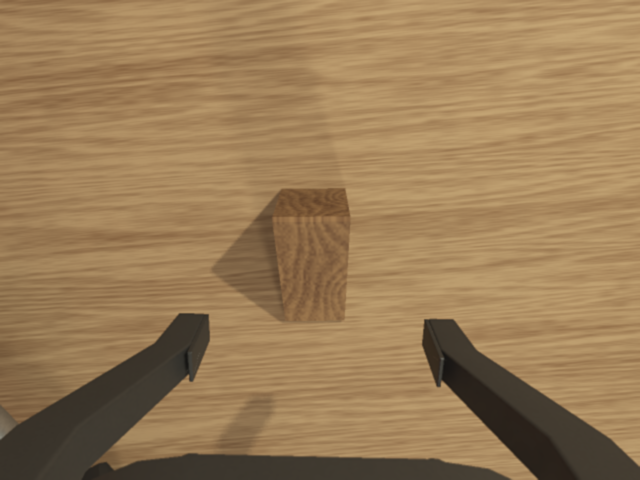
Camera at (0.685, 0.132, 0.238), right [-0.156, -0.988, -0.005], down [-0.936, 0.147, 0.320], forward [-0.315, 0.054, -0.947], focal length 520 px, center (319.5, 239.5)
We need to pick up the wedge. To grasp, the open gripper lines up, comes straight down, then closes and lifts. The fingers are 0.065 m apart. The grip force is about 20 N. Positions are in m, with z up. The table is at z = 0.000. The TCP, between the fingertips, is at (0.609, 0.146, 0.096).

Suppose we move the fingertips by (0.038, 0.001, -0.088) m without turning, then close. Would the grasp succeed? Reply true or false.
false

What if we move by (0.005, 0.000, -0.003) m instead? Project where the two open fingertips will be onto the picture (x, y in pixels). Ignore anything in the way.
(207, 308) and (419, 313)

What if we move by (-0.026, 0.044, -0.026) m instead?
(124, 372) and (298, 376)
